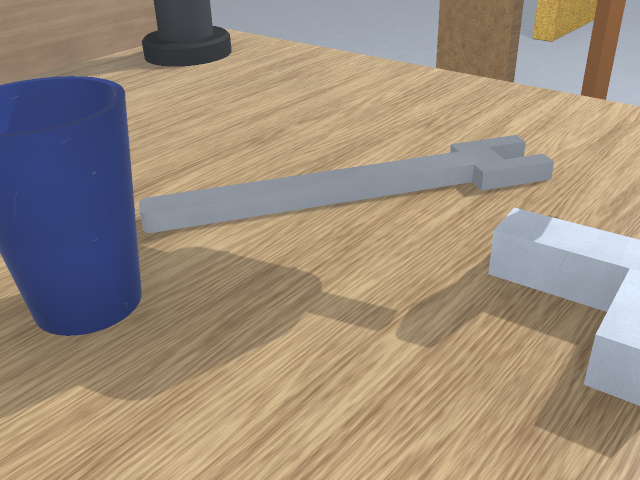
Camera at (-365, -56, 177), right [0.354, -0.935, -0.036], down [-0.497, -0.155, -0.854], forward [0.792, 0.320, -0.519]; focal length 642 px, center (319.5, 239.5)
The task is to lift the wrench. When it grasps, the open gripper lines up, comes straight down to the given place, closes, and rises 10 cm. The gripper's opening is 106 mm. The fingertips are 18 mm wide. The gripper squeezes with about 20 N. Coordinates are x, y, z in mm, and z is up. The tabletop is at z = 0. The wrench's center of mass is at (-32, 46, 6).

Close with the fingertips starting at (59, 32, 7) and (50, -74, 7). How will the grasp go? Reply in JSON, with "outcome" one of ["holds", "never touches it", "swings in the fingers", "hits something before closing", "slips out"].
{"outcome": "slips out"}
